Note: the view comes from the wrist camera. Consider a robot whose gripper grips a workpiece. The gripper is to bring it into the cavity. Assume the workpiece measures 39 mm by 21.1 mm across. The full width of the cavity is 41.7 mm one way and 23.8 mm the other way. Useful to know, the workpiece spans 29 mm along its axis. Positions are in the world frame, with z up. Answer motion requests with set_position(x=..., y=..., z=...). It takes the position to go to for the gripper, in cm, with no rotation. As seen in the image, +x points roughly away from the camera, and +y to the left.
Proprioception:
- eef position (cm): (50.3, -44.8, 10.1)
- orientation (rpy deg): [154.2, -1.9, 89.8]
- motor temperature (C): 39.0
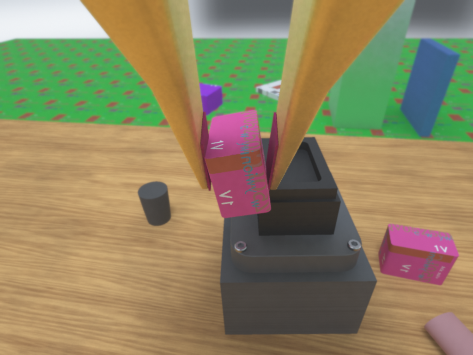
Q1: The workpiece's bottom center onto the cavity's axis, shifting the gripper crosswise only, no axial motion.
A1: set_position(x=53.2, y=-47.4, z=10.1)
